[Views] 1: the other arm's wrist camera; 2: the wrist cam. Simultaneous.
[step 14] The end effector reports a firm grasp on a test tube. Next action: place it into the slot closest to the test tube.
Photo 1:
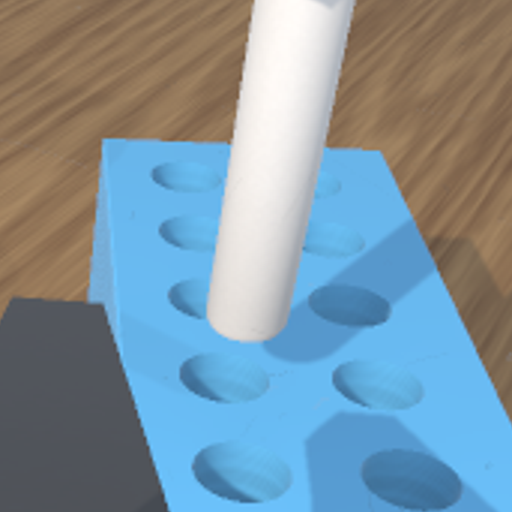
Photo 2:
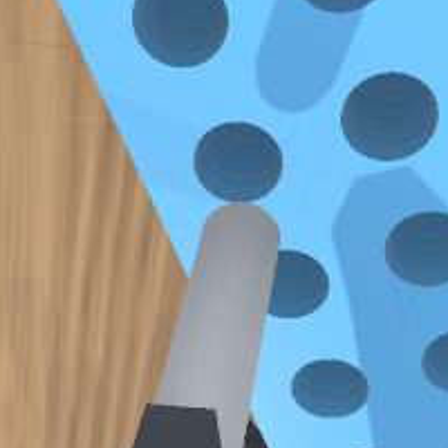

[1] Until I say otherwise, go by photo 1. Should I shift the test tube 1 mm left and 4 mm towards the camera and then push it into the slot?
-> Not yet. That move goes the wrong way. Tilt the test tube's rear end 2° away from the camera, pivoting on its leading end. Shift the test tube 1 mm left and 4 mm away from the camera. Then slide it straight in.
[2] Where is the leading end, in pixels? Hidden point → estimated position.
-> (245, 321)
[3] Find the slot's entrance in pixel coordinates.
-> (224, 377)
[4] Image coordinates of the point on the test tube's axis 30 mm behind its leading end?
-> (287, 90)
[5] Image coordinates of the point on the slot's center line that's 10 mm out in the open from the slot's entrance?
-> (236, 313)
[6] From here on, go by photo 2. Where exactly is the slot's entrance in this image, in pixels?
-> (237, 163)
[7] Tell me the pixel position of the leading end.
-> (241, 232)
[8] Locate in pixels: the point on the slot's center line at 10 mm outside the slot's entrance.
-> (228, 201)
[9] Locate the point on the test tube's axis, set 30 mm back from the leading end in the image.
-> (208, 382)
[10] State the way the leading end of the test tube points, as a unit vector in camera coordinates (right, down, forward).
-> [0.20, -0.71, 0.68]
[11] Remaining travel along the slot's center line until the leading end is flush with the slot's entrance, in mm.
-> 11 mm
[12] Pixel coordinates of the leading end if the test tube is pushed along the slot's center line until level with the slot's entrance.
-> (251, 188)
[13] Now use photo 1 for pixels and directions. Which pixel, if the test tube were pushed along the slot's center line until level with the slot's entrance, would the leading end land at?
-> (231, 394)
